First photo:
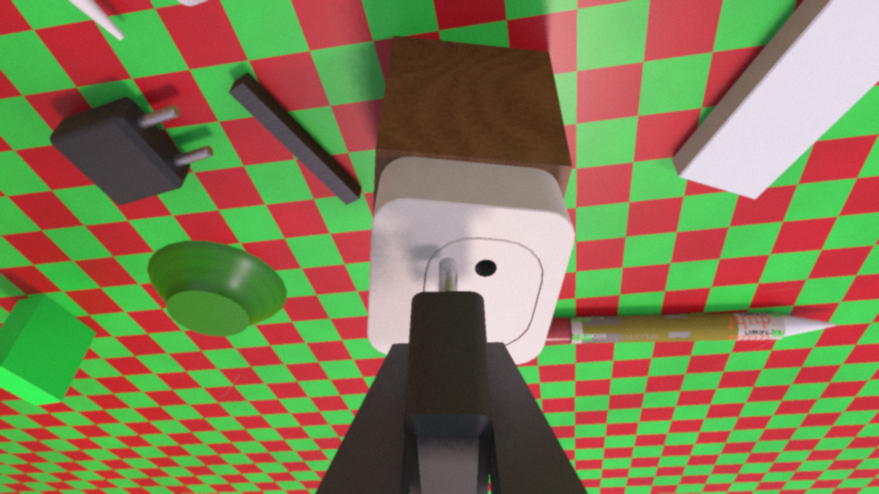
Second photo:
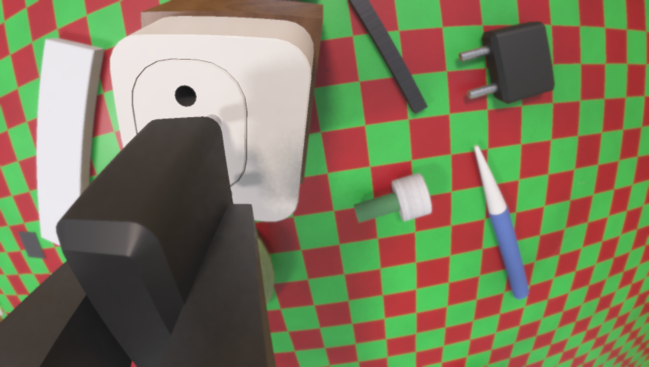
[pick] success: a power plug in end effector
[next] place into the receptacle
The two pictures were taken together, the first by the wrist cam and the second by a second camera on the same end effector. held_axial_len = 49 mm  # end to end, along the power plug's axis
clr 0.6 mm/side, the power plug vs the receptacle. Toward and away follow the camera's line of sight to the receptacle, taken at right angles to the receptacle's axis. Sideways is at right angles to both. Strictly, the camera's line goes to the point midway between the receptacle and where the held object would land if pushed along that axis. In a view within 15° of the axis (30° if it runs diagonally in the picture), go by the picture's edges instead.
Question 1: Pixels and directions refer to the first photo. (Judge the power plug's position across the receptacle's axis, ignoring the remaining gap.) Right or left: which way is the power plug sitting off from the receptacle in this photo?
left

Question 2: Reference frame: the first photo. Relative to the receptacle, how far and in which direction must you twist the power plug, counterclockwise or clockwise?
Twist it 7° clockwise.

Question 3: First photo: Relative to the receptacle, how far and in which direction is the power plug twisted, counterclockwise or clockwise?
It's twisted 7° counterclockwise.

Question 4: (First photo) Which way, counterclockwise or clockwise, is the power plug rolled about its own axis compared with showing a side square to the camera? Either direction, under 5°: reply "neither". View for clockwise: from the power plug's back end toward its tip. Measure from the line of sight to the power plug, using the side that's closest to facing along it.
neither

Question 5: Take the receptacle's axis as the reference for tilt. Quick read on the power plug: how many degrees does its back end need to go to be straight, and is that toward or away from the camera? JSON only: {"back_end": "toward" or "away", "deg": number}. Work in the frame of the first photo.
{"back_end": "toward", "deg": 4}

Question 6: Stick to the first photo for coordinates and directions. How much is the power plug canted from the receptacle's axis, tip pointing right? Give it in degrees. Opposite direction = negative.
1

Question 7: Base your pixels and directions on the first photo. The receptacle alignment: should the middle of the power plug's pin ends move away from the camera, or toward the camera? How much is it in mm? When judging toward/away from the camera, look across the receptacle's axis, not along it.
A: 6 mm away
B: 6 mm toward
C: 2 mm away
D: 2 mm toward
A

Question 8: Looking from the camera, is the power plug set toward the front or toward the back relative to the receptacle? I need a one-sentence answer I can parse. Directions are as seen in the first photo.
It is set toward the front.
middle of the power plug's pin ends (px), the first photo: (448, 292)
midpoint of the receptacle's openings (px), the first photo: (480, 297)
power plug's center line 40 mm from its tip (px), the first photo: (448, 437)
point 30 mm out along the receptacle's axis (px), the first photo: (488, 388)
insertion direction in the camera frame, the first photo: [0.00, -0.58, 0.82]
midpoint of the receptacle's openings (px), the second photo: (188, 131)
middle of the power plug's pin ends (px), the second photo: (218, 159)
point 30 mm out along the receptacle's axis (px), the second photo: (139, 212)
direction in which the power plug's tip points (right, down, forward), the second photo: [-0.01, -0.53, 0.85]
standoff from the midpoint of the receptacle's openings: 4 mm
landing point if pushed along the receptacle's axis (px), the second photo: (223, 149)
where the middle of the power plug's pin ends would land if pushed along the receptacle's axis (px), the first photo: (448, 281)

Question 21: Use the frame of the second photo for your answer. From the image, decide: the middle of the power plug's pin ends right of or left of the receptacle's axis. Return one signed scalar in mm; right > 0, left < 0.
10

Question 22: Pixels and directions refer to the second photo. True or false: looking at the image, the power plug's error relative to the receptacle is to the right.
True

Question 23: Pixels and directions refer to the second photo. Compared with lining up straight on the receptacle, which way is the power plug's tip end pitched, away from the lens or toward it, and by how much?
Away from the lens, 4°
